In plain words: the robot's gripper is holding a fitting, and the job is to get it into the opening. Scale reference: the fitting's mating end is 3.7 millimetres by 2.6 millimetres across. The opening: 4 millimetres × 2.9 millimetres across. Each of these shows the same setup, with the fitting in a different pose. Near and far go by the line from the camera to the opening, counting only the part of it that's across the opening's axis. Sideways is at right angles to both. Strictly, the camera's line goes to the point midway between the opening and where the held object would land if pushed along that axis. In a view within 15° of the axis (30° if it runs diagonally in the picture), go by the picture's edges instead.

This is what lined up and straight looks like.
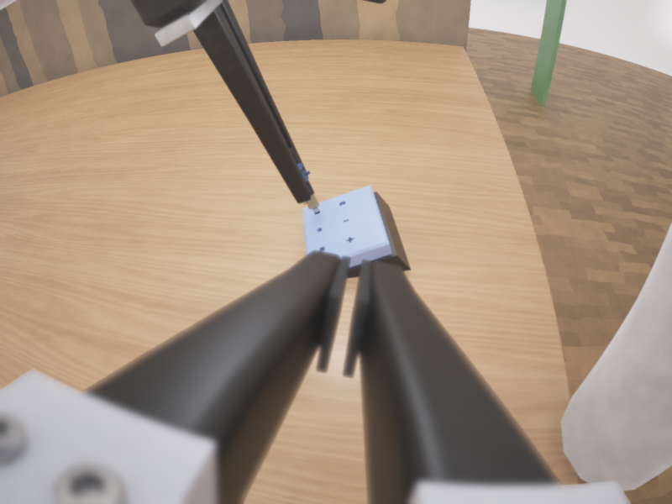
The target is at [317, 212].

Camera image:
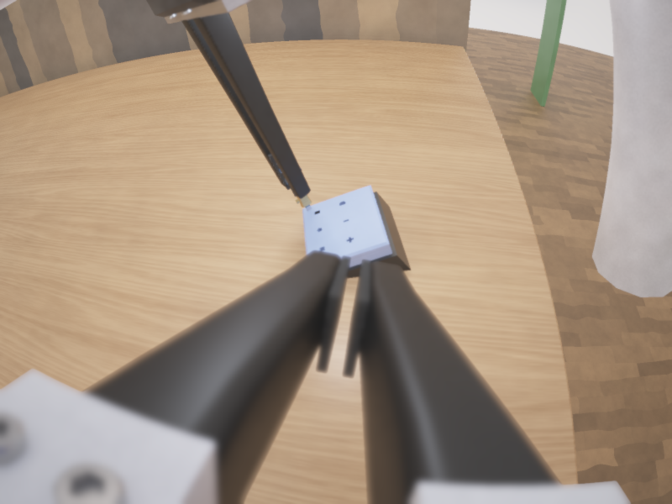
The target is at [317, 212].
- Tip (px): [309, 209]
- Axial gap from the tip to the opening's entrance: 1.0 mm

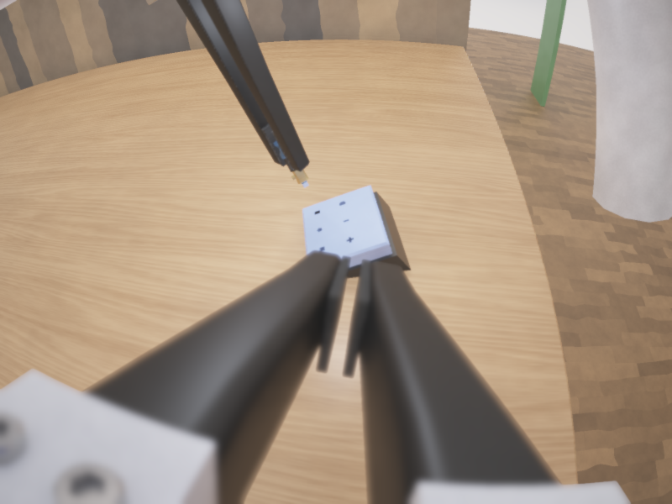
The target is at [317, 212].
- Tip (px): [306, 185]
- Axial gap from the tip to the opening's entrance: 19.3 mm

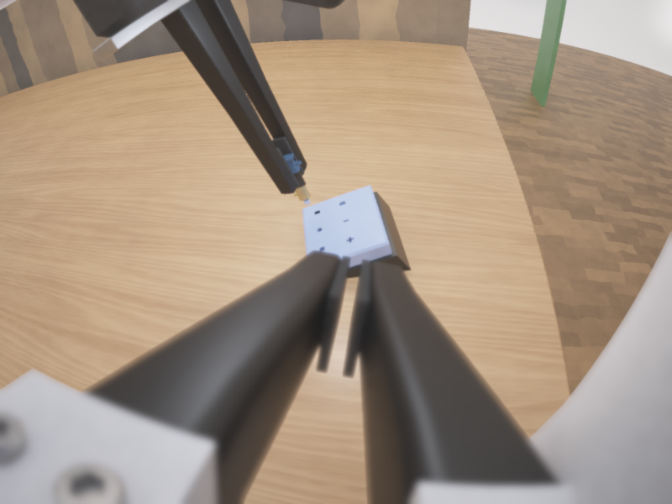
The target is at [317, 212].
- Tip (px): [308, 203]
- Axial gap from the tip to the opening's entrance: 9.8 mm

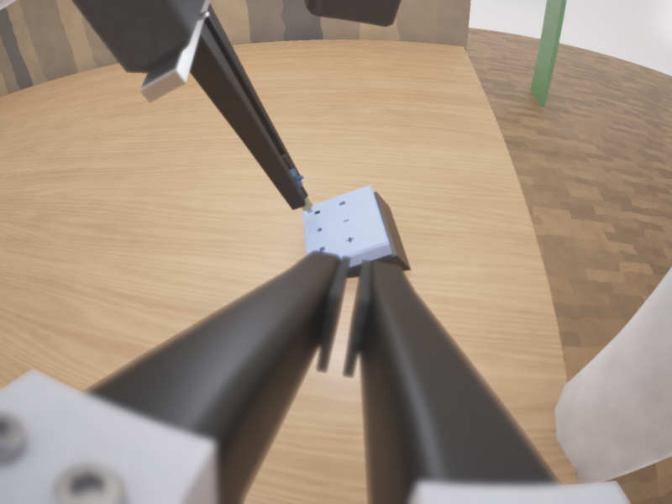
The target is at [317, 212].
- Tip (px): [310, 211]
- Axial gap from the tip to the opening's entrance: 2.9 mm

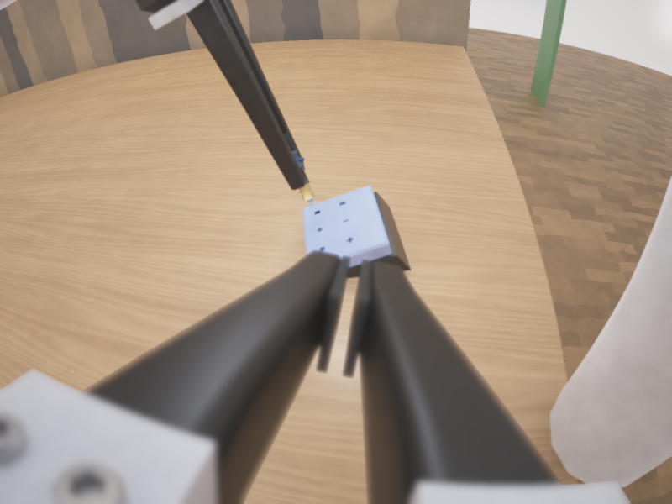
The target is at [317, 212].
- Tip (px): [312, 204]
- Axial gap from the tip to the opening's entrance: 8.3 mm

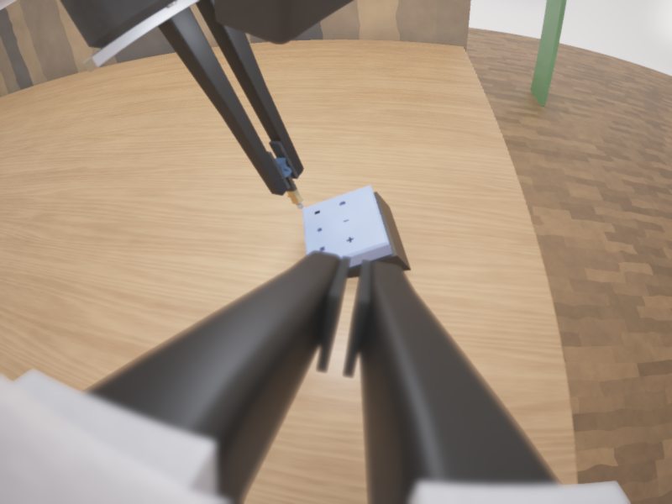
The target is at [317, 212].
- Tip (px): [300, 207]
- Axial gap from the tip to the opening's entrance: 7.6 mm
